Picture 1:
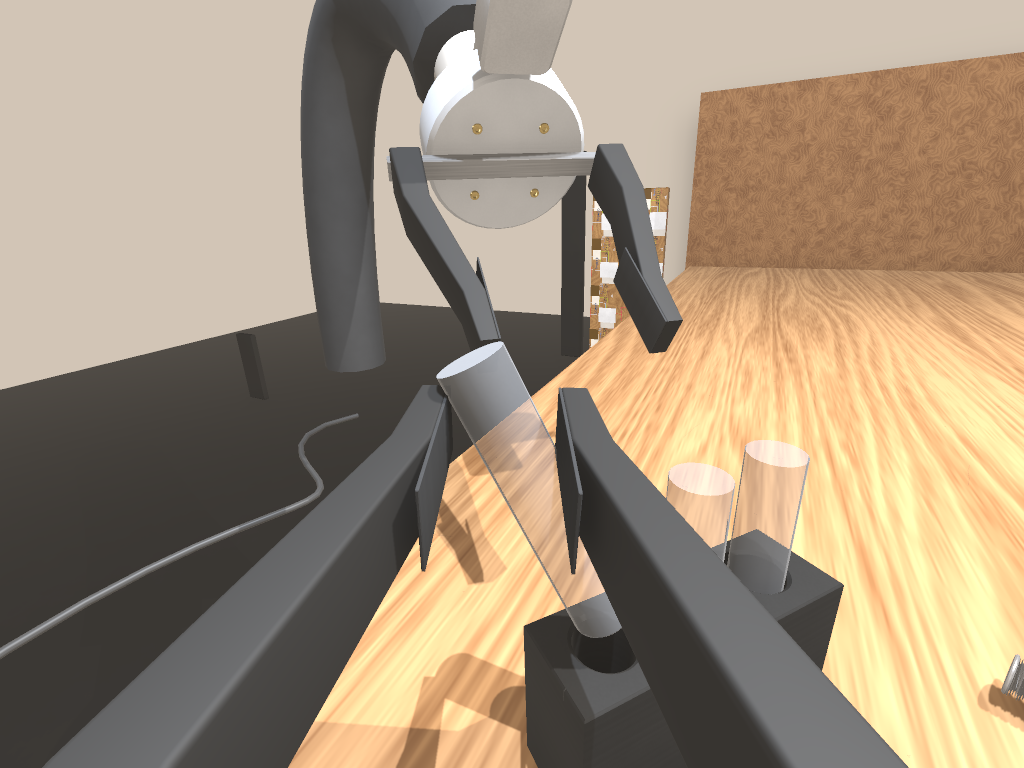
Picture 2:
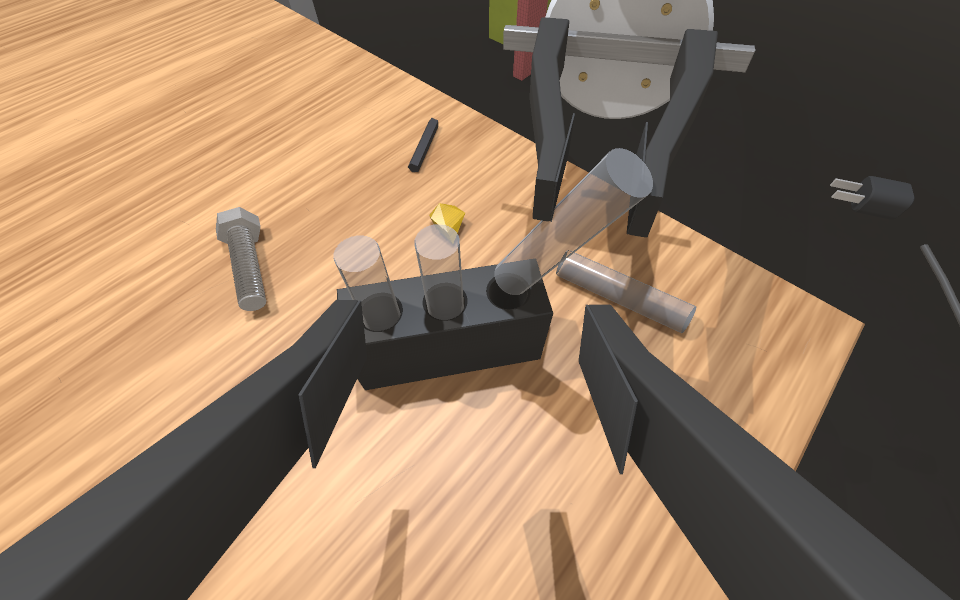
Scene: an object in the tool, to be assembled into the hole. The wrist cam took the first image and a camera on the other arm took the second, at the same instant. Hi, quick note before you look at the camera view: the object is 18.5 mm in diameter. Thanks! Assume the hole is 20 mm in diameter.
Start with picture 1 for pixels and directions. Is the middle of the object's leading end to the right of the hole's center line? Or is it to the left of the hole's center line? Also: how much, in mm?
Left, 1 mm
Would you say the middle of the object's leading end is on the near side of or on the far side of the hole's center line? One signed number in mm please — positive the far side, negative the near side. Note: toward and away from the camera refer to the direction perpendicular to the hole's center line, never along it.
-1
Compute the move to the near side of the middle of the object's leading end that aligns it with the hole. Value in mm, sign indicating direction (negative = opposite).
-1
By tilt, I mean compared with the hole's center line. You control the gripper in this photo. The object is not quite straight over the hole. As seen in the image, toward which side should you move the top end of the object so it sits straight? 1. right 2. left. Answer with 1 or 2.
1
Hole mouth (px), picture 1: (604, 640)
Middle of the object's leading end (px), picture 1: (604, 612)
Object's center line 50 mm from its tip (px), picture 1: (531, 475)
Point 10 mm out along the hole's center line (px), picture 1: (605, 614)
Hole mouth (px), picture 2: (508, 291)
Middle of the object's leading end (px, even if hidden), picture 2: (510, 278)
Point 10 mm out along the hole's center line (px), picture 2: (509, 280)
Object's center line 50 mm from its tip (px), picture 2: (568, 227)
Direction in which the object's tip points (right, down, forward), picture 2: [-0.38, 0.35, 0.85]
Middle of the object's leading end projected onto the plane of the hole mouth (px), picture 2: (509, 290)
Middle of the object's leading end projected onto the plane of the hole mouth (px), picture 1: (602, 641)
